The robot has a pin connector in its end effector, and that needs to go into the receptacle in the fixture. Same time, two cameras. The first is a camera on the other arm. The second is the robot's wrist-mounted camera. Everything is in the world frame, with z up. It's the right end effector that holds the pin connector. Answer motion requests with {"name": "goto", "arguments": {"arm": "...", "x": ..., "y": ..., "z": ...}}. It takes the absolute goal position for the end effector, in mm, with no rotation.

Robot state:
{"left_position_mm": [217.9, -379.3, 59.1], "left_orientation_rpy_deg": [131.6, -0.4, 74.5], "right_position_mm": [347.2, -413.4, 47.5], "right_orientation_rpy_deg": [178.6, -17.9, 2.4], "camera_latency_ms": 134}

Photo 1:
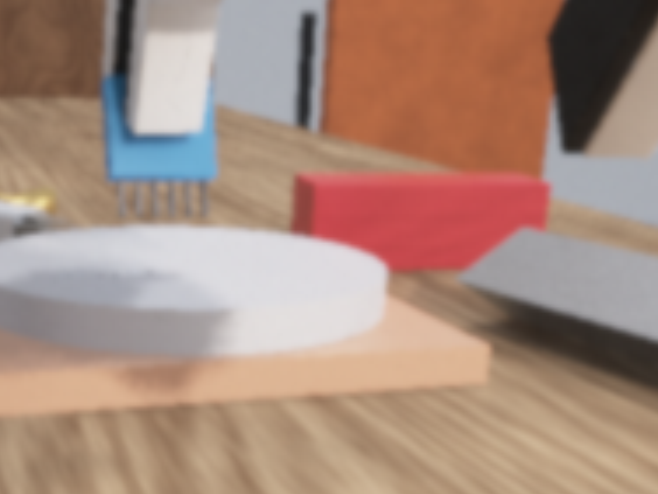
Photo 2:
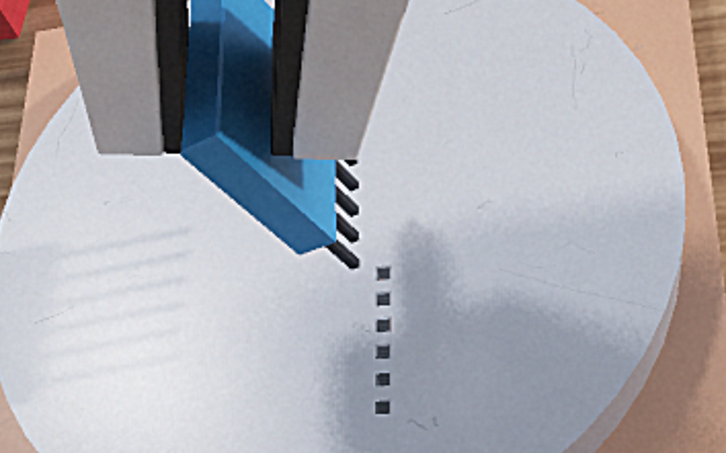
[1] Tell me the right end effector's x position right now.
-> 347.2

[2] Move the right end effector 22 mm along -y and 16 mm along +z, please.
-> {"name": "goto", "arguments": {"arm": "right", "x": 347.2, "y": -435.4, "z": 63.5}}
